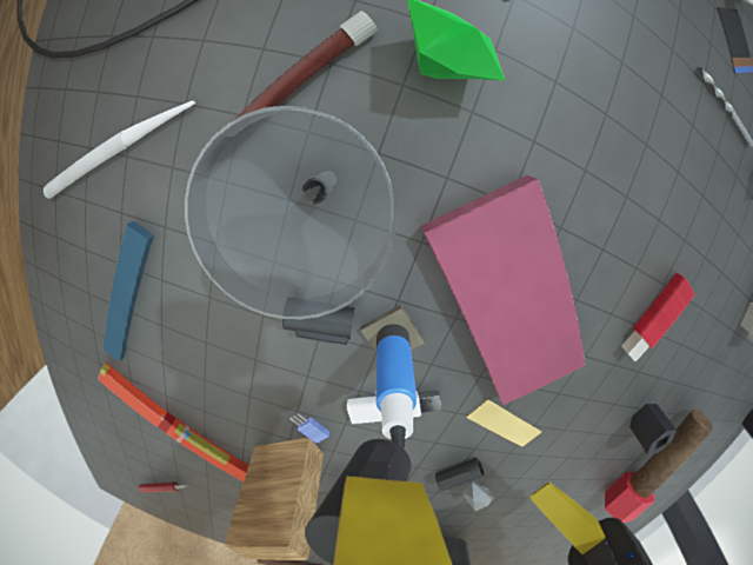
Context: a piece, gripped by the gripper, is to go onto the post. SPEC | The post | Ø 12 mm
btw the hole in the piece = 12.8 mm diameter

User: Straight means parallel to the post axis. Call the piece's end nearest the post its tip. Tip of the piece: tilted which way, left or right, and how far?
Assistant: 13° to the right

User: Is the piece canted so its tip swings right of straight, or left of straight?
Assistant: Right

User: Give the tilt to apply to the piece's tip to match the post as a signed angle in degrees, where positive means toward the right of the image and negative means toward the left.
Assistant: -13°

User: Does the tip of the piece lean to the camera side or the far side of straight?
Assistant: It leans to the far side, by 22°.

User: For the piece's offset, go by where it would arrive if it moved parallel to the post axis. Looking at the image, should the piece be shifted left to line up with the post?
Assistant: No

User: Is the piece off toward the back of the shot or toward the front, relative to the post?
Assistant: Toward the front
